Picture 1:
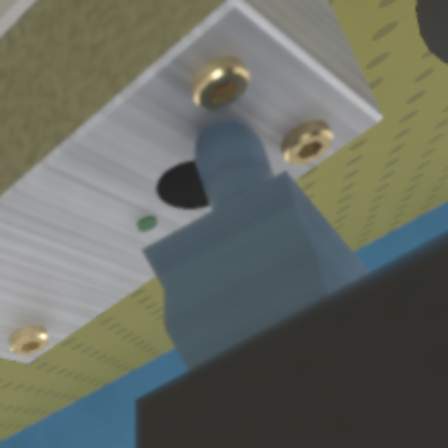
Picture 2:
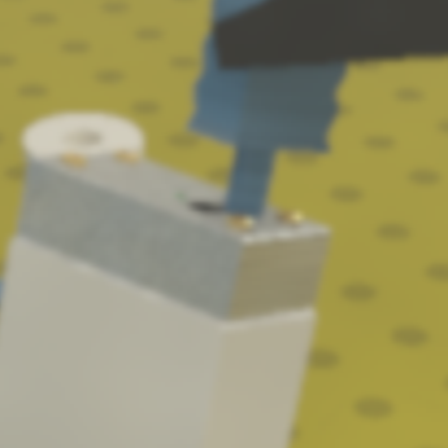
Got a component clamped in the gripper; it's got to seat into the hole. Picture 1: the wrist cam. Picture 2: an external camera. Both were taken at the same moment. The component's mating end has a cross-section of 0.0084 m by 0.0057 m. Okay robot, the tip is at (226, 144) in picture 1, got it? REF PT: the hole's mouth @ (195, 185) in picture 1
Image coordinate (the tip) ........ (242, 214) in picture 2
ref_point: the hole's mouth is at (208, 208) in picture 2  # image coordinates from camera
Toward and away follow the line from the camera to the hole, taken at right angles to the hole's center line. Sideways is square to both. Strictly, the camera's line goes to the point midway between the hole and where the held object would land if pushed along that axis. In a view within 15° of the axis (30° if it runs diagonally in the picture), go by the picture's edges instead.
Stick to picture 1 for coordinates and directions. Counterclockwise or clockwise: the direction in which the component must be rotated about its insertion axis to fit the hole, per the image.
counterclockwise
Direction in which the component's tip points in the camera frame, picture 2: [-0.20, 0.92, 0.34]
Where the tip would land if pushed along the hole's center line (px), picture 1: (225, 141)
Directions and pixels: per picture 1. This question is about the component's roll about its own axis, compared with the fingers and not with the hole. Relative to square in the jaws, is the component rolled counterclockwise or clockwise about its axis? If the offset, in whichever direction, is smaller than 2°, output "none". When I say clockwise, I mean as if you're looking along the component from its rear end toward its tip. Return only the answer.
Clockwise
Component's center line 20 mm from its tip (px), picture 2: (267, 95)
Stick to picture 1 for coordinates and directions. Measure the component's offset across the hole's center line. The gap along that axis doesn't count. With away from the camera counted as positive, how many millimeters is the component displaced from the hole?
-4.6 mm
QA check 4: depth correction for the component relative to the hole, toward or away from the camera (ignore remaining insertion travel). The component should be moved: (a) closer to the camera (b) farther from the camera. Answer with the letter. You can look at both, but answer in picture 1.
b
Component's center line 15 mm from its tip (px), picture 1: (277, 292)
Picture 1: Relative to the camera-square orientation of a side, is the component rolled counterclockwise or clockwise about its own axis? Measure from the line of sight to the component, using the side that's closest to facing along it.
Counterclockwise
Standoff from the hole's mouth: 0.0003 m
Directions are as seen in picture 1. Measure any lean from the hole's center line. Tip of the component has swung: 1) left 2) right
2
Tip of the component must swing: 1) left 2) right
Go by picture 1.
1
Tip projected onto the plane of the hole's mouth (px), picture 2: (242, 216)
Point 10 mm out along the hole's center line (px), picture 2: (220, 149)
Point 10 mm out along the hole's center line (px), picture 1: (230, 277)
